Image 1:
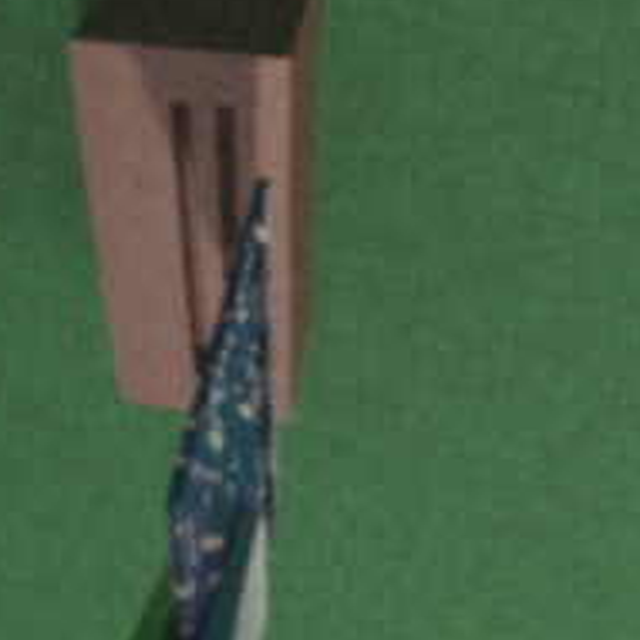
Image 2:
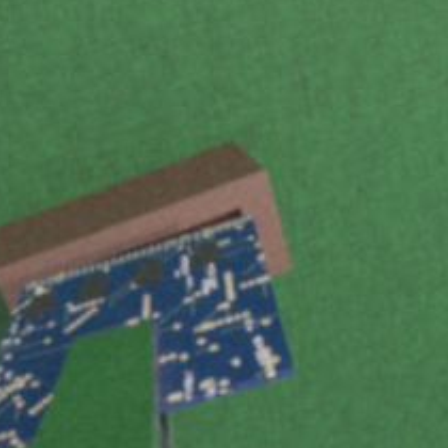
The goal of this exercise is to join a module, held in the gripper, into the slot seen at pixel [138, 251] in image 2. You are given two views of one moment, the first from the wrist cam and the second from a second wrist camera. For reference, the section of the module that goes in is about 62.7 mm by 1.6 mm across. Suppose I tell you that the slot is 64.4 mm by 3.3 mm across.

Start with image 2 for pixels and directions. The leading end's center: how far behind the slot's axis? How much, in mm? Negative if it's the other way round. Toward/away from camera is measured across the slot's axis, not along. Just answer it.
-10.3

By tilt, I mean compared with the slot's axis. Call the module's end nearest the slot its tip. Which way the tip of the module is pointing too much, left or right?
It points too much to the right.

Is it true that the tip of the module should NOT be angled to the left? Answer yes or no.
no

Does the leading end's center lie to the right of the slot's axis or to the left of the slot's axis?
Left

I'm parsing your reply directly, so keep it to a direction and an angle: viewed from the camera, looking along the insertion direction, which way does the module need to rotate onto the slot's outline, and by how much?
clockwise 2°

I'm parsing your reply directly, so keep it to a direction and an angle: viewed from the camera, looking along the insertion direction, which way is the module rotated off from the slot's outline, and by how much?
counterclockwise 2°

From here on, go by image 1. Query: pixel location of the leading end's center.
[268, 355]

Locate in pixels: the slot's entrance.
[231, 259]

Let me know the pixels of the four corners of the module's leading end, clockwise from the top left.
[258, 182], [269, 183], [277, 497], [268, 496]

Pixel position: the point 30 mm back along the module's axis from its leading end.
[241, 485]

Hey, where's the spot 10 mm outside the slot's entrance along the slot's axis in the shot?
[219, 300]

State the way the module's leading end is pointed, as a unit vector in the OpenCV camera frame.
[0.00, -0.47, 0.88]

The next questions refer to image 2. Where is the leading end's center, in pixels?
[135, 254]

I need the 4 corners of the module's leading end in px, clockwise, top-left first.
[26, 284], [248, 215], [249, 220], [29, 289]

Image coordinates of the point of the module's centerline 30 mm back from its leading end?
[129, 314]

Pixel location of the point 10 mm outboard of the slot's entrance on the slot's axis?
[144, 266]

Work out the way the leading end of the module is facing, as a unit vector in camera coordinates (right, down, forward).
[-0.05, -0.30, 0.95]

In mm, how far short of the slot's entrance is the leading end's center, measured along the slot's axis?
22.0 mm

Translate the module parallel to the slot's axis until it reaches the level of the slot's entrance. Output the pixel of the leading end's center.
[123, 222]

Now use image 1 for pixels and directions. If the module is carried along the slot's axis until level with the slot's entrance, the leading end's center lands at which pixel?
[290, 260]

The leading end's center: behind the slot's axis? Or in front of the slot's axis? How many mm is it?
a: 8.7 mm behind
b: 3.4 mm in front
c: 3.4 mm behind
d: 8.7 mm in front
b

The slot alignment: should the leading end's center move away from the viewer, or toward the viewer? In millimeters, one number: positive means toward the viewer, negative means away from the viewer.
-3.4

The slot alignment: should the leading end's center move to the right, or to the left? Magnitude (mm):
Left, 9.8 mm

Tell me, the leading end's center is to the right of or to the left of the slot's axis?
Right
